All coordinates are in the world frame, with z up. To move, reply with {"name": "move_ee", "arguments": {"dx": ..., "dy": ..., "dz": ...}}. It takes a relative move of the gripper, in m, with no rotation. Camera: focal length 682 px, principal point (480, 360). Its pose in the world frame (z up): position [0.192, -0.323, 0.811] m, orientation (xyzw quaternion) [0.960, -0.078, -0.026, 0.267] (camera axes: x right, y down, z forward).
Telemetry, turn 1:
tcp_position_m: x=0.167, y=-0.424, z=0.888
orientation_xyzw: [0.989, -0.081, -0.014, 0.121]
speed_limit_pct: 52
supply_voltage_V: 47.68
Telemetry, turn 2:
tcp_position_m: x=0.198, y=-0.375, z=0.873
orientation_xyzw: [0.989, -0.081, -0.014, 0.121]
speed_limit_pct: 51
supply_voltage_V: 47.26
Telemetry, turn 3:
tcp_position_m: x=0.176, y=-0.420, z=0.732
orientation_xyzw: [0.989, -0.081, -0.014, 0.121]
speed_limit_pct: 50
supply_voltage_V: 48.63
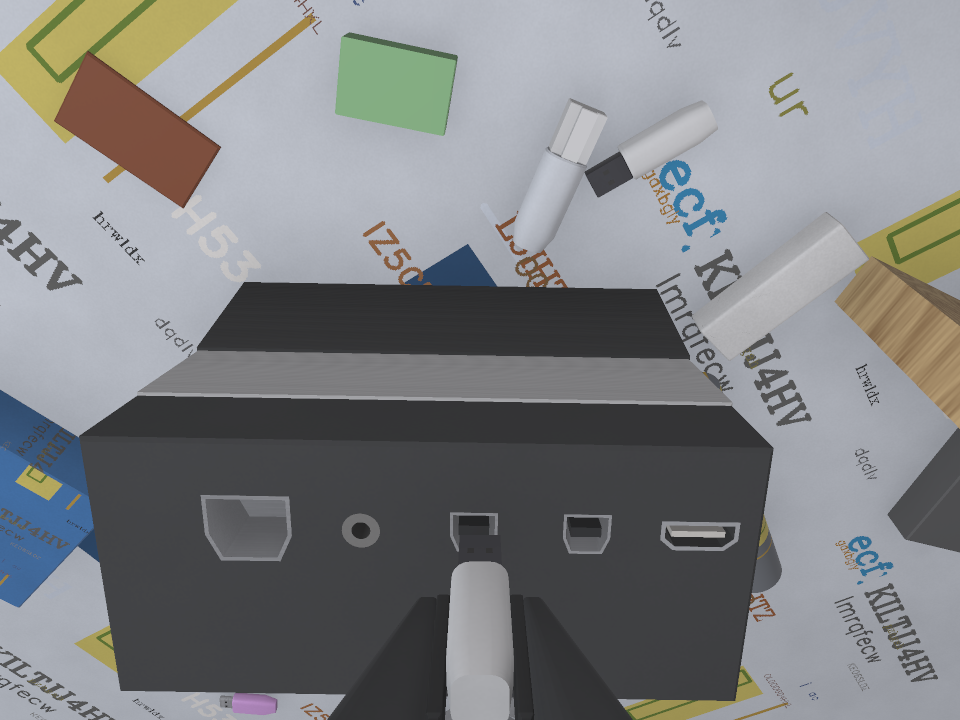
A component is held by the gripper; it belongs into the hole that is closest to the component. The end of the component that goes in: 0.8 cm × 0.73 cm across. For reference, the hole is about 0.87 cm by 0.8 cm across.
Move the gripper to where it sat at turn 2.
{"name": "move_ee", "arguments": {"dx": 0.022, "dy": 0.045, "dz": 0.141}}
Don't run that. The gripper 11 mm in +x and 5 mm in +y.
{"name": "move_ee", "arguments": {"dx": 0.011, "dy": 0.005, "dz": 0.000}}
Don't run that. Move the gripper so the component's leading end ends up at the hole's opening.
{"name": "move_ee", "arguments": {"dx": -0.002, "dy": -0.001, "dz": -0.006}}
